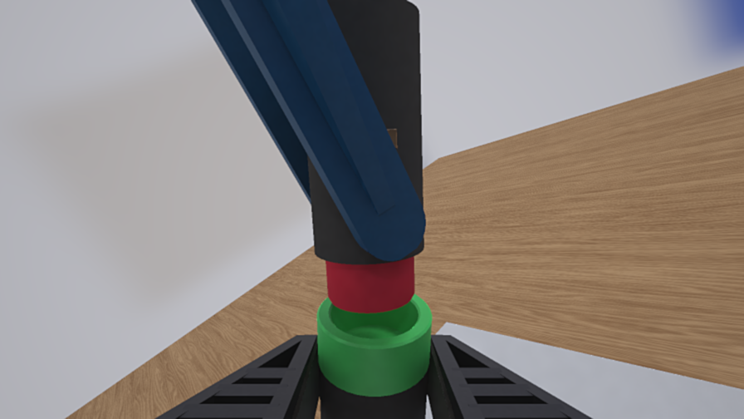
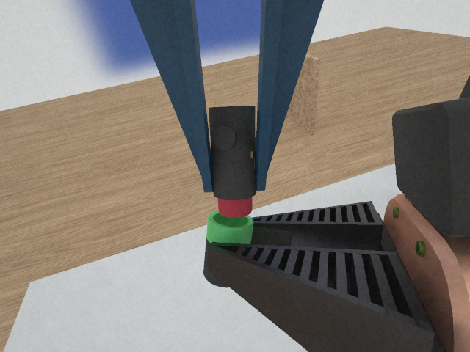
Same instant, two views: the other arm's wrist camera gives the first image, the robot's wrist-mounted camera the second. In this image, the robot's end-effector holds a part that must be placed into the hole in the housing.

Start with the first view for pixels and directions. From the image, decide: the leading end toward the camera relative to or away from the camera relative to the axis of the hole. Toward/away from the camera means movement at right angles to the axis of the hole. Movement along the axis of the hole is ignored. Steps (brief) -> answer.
The first view: leading end at (371, 294), hole at (374, 310)
The second view: leading end at (235, 211), hole at (230, 218)
Let g be the gap along the axis, d the offset away from the first view's camera, and s the offset to the right in the first view
s ≈ -0.6 mm
In the first view it looks 2.8 mm out along the axis: 0.85 g + 0.53 d = 2.8
In the second view it looks 1.8 mm across the axis (right is positive): -0.94 d + 0.35 s = 1.8
Solving: g = 4.6 mm, d = -2.1 mm
=> toward
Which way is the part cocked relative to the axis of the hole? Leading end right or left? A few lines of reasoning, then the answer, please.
Leading end at (371, 294)
30 mm back along its center line: (364, 133)
If it were straight, that would be at (373, 133)
The difference has a component of 9.7 px left
At about 5.85 px/mm, that's 9.7 / 5.85 = 1.7 mm
Its rear end leans asin(1.7 / 30) = 3° that way, so its leading end points right
=> right
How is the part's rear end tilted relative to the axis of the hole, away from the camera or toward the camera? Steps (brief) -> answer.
If it were straight, the part would be seen about 60° from end-on
It's seen about 67° from end-on
Its rear end leans 67 - 60 = 7° away from the camera, so its leading end points toward the camera
=> away
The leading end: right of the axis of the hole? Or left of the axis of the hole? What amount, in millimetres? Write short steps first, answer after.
Leading end at (371, 294), hole at (374, 310)
Gap along the axis ≈ 4.6 mm
Pushed straight in, it lands at (371, 316)
Its miss has a component of 3.1 px left
Scale that way ≈ 5.1 px/mm
Offset = 3.1 / 5.1 = 0.6 mm
=> left, 0.6 mm
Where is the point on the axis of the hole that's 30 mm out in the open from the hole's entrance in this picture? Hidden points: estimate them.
(376, 159)
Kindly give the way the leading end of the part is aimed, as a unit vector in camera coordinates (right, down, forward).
[0.04, 0.99, 0.17]
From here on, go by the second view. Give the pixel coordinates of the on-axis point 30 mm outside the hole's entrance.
(237, 159)
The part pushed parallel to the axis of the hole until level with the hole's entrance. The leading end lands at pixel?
(234, 219)
